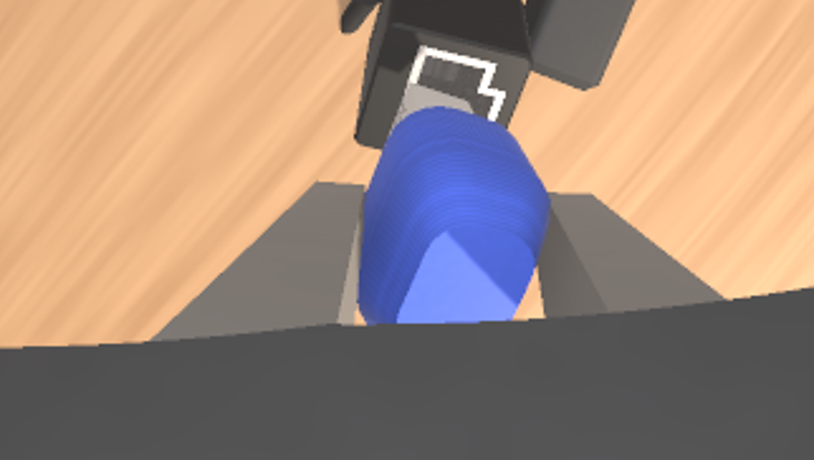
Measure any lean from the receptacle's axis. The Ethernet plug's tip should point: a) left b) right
b
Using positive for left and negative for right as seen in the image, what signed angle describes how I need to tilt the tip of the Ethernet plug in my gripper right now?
-7.2°
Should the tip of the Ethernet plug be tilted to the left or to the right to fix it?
The tip should be tilted to the right.
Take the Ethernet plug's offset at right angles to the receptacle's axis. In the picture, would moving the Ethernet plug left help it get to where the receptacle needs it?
No
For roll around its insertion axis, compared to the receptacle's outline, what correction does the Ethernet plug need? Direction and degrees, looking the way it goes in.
Counterclockwise 6.2°
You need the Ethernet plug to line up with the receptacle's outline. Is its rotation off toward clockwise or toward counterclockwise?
It's off toward clockwise.
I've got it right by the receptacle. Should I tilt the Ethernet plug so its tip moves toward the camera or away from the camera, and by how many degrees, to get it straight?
Tip toward the camera, 16.3°
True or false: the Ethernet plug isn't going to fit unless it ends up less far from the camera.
False
